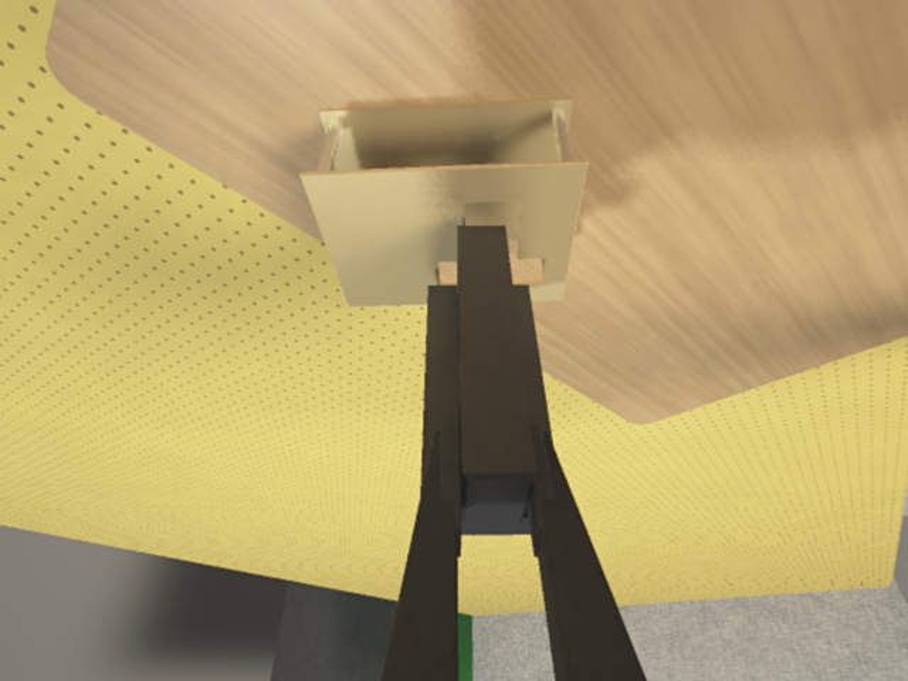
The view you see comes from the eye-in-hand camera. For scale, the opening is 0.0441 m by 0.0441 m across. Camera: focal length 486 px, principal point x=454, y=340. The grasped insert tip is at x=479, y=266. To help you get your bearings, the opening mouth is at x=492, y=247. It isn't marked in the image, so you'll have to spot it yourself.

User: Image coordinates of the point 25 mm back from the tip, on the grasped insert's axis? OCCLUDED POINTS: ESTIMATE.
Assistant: x=481, y=312
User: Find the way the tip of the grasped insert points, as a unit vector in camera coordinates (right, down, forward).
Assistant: [-0.01, -0.77, 0.64]
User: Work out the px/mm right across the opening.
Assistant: 2.5
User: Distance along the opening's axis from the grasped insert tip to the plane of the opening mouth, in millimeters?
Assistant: 6.5 mm
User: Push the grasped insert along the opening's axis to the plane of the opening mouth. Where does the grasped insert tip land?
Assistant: x=478, y=255
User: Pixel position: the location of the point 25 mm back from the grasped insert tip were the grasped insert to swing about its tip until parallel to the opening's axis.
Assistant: x=480, y=316
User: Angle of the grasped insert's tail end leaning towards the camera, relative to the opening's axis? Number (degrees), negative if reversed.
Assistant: +4
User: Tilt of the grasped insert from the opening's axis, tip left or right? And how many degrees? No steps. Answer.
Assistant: Left, 1°
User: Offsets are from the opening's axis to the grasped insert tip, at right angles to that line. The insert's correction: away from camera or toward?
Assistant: Toward the camera.
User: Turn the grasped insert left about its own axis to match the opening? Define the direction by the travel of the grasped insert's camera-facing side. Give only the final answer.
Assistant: Yes
